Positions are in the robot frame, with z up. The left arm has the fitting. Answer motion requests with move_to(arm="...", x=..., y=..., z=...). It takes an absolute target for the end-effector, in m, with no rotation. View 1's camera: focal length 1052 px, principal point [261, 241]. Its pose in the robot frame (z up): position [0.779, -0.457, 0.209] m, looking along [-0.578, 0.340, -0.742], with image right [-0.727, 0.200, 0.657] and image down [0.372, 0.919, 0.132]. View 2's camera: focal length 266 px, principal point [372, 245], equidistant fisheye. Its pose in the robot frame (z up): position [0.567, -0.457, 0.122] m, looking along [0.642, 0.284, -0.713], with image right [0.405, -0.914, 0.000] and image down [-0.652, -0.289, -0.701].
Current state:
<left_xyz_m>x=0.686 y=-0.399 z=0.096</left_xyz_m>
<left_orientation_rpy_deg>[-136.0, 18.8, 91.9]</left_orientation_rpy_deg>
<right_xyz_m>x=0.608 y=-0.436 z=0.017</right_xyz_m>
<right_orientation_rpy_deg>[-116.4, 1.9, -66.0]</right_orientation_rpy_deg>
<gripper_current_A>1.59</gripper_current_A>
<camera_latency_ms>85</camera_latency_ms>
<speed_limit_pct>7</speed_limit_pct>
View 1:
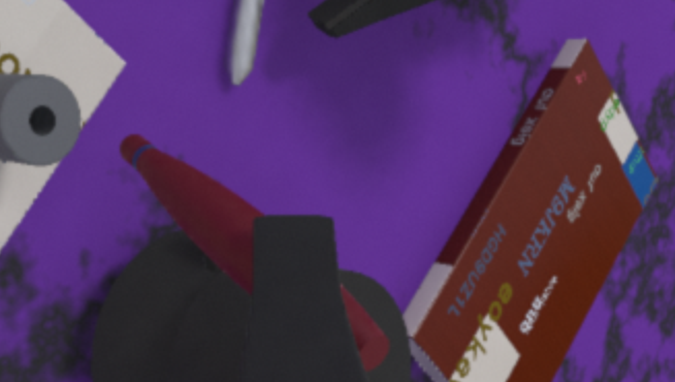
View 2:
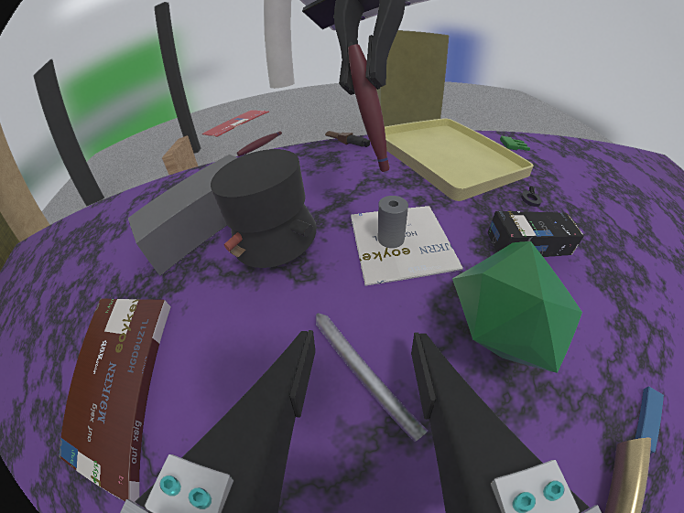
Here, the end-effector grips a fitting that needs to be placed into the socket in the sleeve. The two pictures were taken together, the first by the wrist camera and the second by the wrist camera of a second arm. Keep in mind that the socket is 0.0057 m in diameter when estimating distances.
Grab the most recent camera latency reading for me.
85 ms

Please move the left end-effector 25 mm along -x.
move_to(arm="left", x=0.661, y=-0.399, z=0.096)
